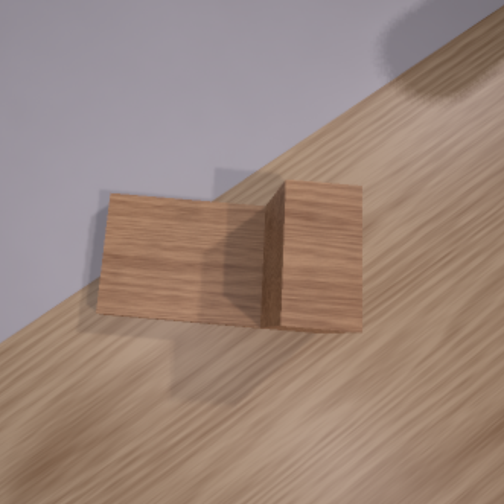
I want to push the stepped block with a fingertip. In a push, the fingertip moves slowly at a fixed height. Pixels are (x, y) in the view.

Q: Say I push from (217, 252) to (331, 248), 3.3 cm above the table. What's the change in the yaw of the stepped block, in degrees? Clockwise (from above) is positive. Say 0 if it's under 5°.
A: 0
